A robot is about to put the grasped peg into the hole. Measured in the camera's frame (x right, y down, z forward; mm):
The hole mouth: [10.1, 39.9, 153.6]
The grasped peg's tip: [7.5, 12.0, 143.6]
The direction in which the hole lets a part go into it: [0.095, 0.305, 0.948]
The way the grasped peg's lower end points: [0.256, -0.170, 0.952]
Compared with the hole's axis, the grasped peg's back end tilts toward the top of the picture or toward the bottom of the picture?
down

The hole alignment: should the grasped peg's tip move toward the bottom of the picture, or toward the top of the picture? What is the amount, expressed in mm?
23.4 mm down

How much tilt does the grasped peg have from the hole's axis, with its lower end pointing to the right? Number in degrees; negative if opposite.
10.0

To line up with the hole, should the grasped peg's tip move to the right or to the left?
right
